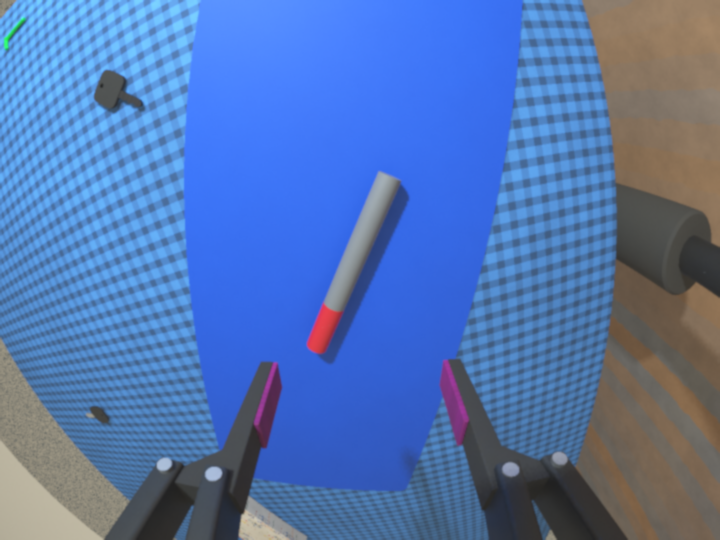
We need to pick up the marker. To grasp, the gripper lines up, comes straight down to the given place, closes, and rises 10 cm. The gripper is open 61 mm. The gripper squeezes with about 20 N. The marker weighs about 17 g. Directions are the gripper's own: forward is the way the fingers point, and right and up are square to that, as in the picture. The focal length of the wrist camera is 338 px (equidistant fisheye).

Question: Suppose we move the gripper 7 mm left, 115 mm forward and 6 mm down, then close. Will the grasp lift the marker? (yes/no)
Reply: no
